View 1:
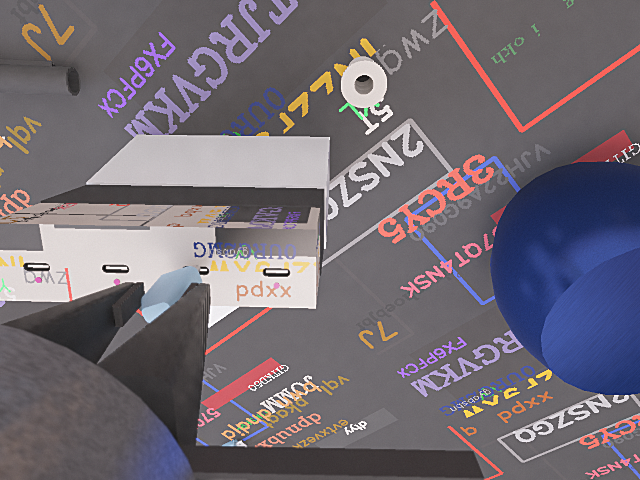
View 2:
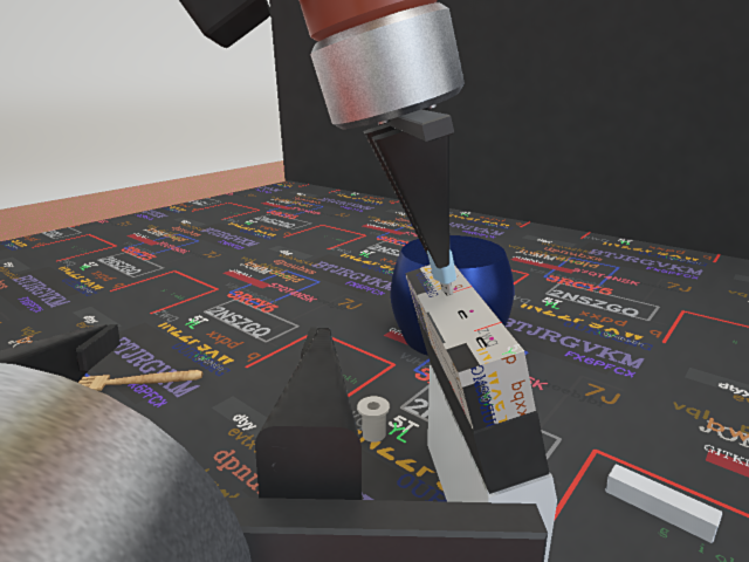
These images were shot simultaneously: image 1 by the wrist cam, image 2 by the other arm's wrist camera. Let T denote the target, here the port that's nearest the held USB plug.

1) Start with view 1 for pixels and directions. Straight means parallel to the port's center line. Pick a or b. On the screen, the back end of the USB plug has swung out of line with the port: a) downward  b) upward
a
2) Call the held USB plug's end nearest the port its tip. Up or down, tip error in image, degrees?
Up 3°
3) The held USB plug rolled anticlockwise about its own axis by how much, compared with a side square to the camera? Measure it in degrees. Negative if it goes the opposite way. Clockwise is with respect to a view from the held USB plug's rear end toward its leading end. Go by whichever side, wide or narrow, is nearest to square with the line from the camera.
-33
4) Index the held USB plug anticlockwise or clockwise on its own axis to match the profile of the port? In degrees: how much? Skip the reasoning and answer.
19° clockwise
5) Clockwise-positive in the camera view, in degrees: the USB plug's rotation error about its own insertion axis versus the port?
-19°
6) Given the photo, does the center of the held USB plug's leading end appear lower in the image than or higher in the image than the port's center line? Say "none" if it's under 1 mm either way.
none
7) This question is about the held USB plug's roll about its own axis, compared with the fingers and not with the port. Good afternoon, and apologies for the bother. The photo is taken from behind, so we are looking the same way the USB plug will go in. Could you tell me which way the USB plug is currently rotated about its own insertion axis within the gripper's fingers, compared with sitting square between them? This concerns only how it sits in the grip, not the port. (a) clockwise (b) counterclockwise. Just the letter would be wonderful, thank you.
b
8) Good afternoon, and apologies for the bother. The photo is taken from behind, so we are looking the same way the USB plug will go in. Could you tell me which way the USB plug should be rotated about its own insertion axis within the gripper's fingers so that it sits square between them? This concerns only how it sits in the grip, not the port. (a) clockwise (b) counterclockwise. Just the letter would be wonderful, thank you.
a
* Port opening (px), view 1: [195, 270]
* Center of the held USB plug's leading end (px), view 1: [188, 271]
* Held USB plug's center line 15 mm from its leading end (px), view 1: [172, 292]
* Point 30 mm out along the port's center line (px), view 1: [160, 313]
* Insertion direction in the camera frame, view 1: [0.04, -0.29, 0.96]
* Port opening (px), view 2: [447, 291]
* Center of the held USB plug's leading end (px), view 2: [447, 291]
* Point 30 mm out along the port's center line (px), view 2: [433, 236]
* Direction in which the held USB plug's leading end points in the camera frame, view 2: [0.24, 0.89, 0.39]
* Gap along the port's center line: 0.0010 m
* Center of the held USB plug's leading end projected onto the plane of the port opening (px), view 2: [447, 293]
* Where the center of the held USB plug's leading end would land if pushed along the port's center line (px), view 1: [189, 269]
